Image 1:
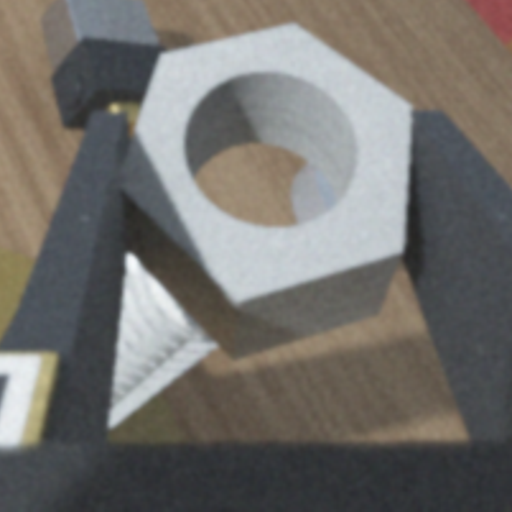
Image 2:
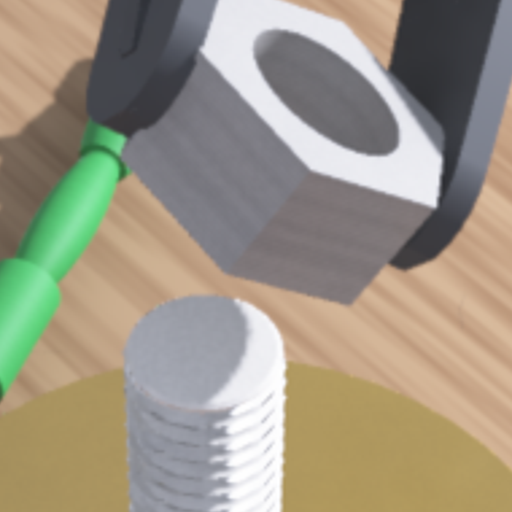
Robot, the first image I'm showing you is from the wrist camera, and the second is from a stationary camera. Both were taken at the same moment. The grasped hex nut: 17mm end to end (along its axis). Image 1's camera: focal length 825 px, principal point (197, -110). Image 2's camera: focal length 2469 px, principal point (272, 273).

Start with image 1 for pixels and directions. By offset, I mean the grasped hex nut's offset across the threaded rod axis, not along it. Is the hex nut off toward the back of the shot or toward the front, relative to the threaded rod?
Toward the front

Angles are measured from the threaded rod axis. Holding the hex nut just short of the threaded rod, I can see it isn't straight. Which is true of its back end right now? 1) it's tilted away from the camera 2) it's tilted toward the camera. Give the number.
2

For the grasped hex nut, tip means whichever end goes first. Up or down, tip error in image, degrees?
Down 18°

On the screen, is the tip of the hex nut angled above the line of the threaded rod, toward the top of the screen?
No

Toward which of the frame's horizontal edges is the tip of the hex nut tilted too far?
Toward the bottom edge
